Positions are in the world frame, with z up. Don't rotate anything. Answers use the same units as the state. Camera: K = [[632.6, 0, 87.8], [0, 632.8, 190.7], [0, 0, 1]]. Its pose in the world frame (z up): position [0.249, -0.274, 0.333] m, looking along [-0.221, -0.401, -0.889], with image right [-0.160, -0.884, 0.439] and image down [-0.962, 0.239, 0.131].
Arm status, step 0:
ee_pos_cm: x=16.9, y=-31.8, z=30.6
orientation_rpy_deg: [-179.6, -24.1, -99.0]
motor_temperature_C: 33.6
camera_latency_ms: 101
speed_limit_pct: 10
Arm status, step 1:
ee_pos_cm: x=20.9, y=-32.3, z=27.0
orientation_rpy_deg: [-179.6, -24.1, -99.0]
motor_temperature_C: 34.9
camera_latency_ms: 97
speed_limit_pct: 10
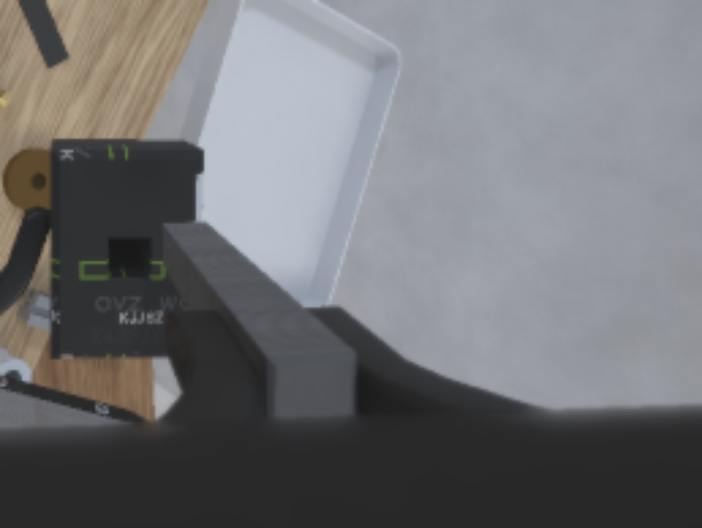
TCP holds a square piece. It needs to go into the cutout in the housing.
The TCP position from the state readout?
x=20.9, y=-32.3, z=27.0
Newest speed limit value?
10%
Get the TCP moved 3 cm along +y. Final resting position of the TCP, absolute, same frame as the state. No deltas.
x=20.9, y=-29.3, z=27.0
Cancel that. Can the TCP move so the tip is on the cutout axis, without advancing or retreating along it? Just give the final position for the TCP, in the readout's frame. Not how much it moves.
x=20.5, y=-31.3, z=26.6
